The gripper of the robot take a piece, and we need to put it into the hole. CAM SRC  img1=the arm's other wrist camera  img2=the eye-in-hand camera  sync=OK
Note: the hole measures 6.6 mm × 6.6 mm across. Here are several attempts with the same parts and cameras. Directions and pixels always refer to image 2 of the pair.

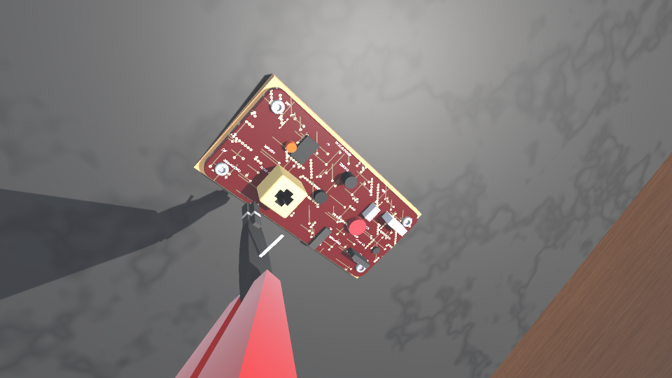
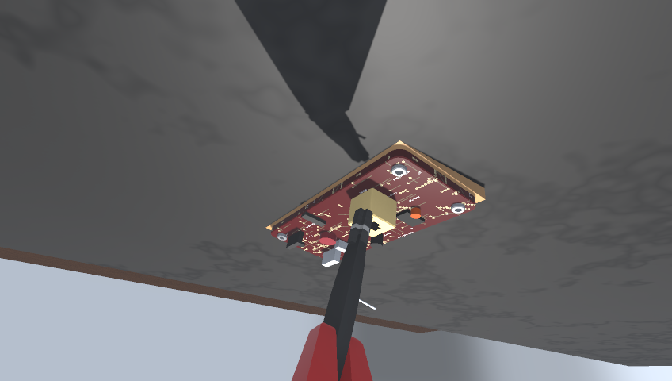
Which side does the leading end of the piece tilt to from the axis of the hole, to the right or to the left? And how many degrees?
Right, 6°
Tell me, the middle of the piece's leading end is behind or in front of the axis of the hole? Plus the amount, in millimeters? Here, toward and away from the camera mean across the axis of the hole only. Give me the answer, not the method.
In front, 11.8 mm
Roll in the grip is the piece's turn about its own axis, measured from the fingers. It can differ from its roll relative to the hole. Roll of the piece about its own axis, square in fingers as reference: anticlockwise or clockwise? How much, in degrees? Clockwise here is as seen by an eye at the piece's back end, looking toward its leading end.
0°

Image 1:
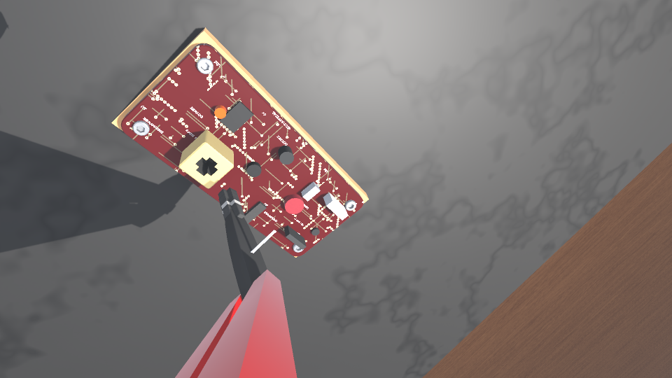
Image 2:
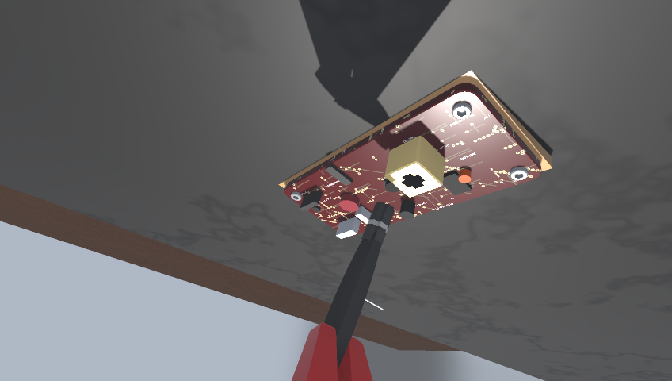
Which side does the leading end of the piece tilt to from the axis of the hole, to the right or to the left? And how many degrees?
Right, 10°
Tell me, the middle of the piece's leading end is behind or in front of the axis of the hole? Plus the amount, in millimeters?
Behind, 6.3 mm
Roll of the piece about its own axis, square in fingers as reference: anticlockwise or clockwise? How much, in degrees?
0°

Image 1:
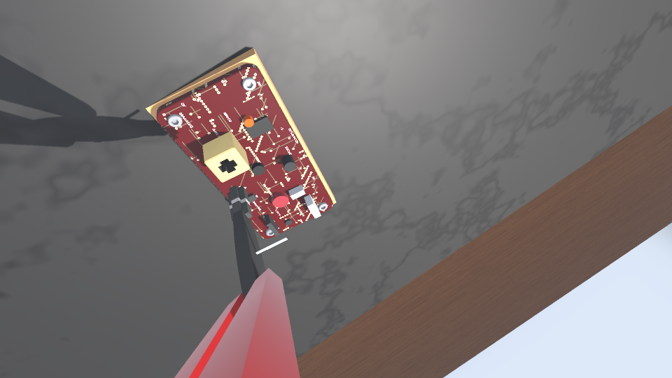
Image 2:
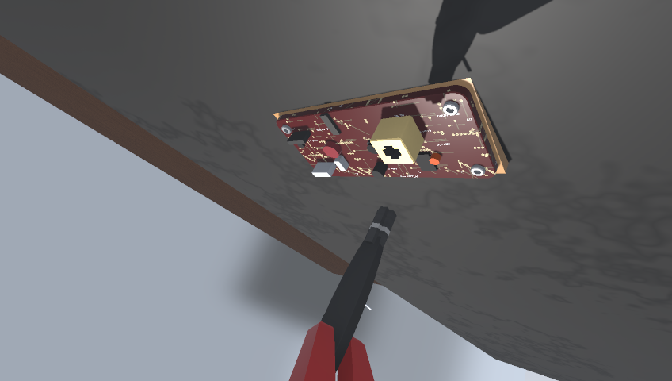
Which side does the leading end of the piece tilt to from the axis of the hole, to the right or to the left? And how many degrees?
0°
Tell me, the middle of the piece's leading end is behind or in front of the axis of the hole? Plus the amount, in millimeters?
In front, 0.6 mm
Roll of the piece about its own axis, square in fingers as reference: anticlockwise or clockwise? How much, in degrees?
Clockwise, 19°

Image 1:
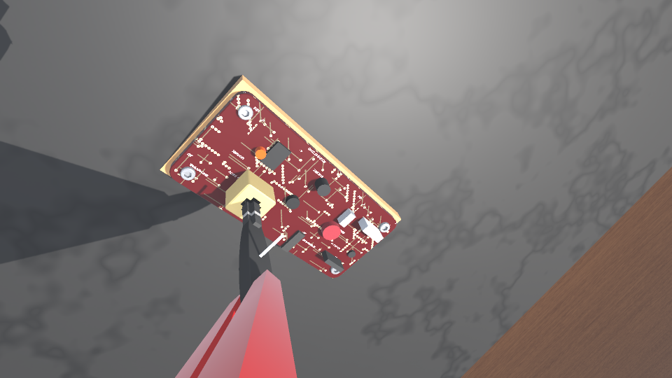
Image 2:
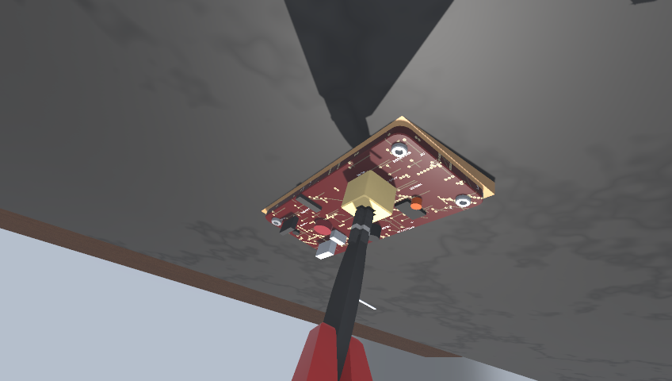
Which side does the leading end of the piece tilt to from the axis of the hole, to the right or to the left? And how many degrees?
0°
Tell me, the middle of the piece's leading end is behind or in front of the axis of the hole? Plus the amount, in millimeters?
0.0 mm
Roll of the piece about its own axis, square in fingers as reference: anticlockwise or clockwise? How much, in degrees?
0°

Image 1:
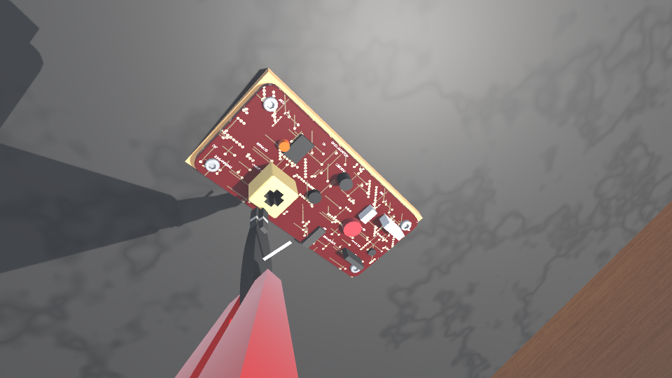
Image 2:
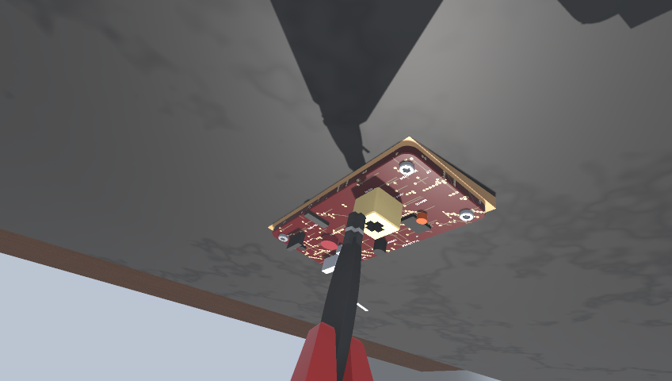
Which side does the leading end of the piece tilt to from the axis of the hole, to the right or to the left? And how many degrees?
Left, 1°
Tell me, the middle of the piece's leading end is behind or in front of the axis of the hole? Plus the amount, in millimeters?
In front, 4.5 mm
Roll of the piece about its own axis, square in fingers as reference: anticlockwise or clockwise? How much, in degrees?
Clockwise, 10°

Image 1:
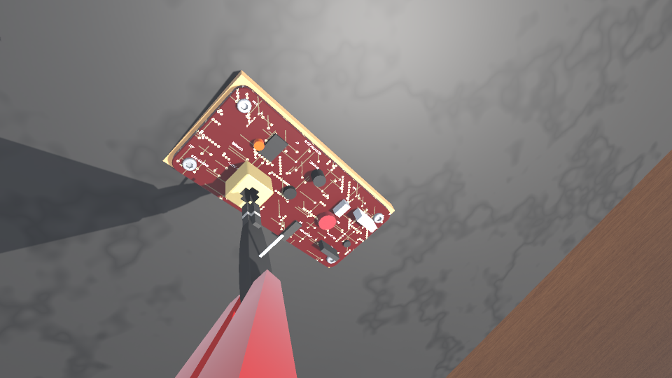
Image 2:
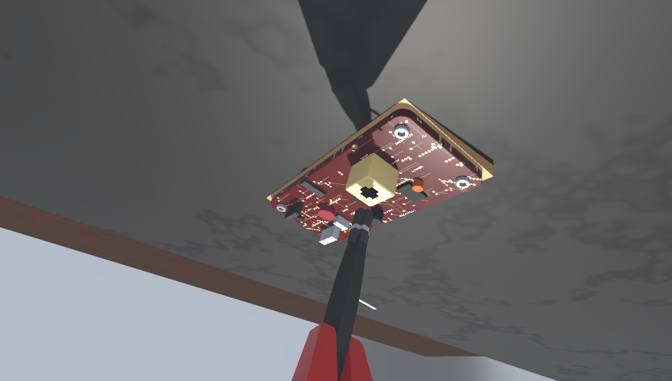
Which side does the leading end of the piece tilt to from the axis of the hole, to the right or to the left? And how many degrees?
0°
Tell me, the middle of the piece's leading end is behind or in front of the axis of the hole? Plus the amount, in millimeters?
0.0 mm
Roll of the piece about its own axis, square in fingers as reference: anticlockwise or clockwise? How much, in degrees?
0°
